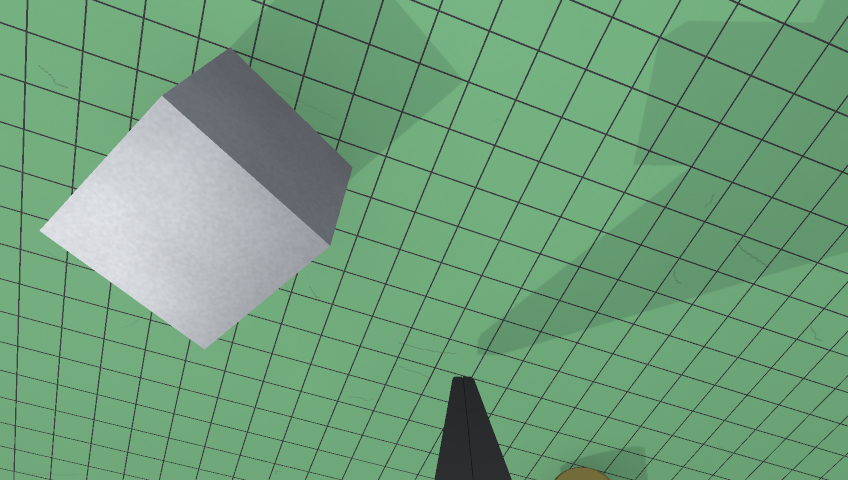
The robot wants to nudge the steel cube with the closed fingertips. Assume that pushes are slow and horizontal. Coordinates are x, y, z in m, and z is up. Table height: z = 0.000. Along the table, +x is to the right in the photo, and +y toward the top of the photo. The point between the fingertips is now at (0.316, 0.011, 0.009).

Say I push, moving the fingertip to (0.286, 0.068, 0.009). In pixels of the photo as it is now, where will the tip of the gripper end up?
(313, 165)

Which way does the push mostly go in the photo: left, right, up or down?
up

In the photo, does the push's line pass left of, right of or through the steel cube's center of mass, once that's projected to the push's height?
Right of it

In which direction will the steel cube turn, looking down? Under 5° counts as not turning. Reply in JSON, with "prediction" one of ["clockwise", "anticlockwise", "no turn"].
{"prediction": "anticlockwise"}
